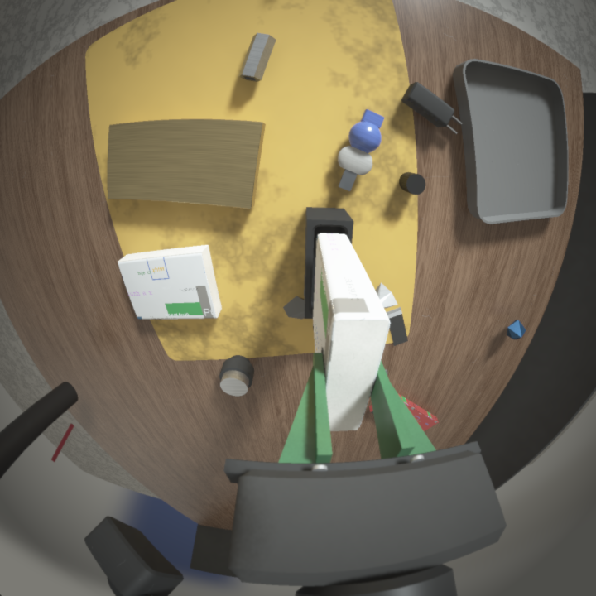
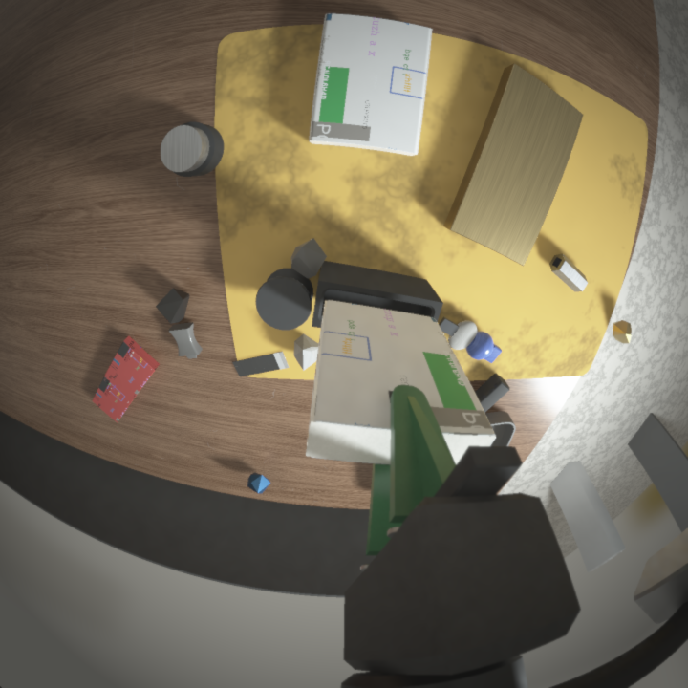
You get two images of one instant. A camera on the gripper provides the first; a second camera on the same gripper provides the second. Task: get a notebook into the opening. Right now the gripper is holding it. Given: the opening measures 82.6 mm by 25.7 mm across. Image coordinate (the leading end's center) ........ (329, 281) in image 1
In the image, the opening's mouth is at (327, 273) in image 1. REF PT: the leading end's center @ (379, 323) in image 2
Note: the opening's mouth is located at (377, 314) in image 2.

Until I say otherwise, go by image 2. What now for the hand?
It's lined up and straight, so push it straight in.
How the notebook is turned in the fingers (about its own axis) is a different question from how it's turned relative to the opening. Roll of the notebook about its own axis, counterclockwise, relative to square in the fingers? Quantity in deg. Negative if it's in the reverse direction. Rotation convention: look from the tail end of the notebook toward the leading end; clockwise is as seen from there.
0
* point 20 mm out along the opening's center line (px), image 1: (329, 284)
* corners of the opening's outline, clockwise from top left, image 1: (314, 226), (346, 227), (338, 313), (310, 313)
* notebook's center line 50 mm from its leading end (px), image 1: (336, 315)
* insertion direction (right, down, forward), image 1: [0.01, -0.48, 0.87]
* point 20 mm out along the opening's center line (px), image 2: (380, 327)
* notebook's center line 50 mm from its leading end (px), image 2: (388, 364)
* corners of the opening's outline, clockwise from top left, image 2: (325, 289), (434, 308), (424, 337), (320, 321)
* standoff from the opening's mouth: 14 mm
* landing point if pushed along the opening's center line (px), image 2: (377, 314)
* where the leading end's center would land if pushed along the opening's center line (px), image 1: (327, 273)
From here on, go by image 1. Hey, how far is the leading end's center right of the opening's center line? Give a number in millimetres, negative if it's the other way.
0
